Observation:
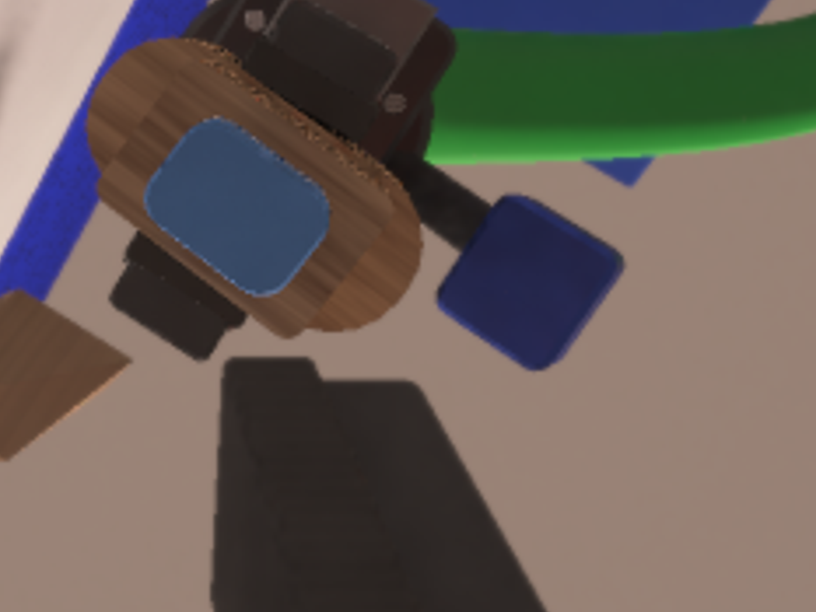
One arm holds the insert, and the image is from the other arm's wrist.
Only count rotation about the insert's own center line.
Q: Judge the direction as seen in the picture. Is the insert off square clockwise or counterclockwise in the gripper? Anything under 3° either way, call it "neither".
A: clockwise

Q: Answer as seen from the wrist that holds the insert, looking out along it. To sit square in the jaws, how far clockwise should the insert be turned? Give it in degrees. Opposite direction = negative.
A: 5

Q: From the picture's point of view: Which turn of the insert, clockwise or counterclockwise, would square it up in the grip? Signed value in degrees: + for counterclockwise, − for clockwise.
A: 5
